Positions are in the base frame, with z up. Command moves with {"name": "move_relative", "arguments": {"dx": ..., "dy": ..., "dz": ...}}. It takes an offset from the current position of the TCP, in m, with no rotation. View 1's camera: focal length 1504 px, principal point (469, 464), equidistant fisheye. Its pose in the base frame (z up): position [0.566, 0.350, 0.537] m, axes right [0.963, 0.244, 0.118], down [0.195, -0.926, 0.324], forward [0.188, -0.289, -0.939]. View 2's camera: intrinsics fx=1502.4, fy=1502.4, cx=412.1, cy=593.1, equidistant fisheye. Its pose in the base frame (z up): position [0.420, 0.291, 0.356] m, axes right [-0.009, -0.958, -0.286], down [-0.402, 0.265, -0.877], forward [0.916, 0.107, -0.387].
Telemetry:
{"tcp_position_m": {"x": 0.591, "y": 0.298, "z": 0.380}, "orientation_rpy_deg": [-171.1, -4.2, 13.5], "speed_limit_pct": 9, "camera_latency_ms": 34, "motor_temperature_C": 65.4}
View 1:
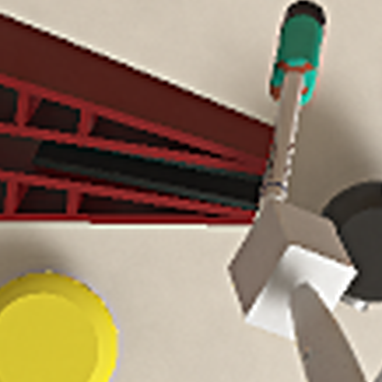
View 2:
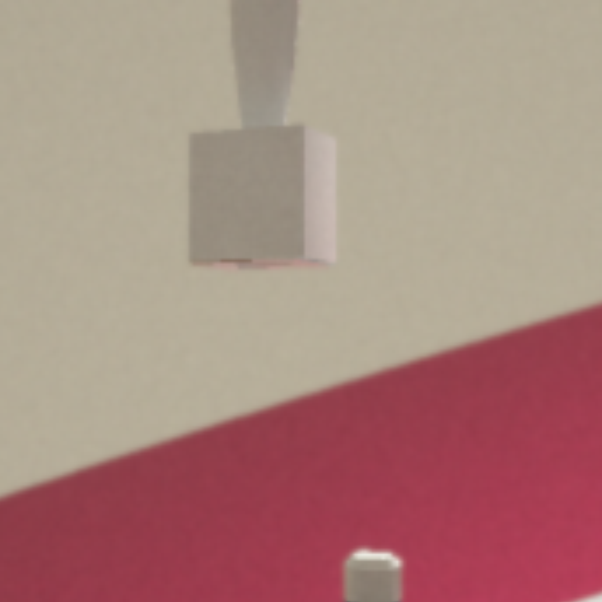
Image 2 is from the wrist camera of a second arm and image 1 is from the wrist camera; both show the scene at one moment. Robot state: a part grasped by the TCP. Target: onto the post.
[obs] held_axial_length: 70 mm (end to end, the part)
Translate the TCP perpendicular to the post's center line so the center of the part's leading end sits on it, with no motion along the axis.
{"name": "move_relative", "arguments": {"dx": -0.001, "dy": -0.011, "dz": -0.004}}
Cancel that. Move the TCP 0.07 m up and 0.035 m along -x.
{"name": "move_relative", "arguments": {"dx": -0.035, "dy": 0.000, "dz": 0.070}}
